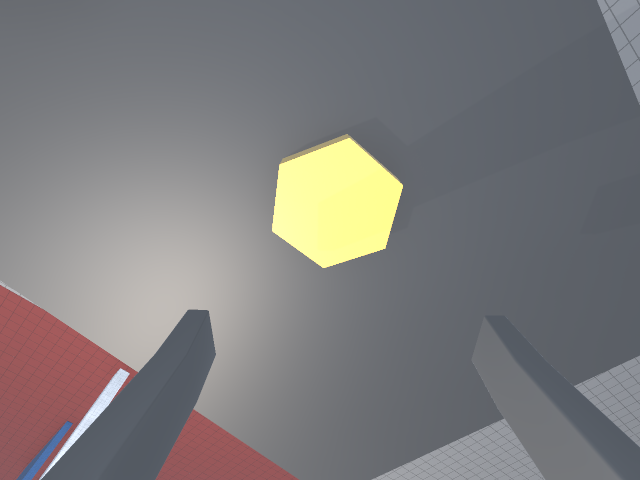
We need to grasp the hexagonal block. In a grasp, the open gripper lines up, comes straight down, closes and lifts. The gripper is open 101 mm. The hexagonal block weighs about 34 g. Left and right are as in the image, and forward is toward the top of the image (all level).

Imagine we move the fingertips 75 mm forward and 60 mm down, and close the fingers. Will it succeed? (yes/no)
no

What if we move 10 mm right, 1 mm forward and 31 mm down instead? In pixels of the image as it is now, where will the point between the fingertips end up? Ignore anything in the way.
(361, 288)

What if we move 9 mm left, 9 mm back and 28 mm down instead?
(321, 309)

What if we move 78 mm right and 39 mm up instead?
(639, 438)

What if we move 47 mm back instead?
(341, 417)

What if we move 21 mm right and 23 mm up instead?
(415, 387)

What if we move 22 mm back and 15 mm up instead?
(345, 411)

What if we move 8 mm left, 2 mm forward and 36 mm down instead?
(323, 280)

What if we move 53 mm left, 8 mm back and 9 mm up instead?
(200, 370)
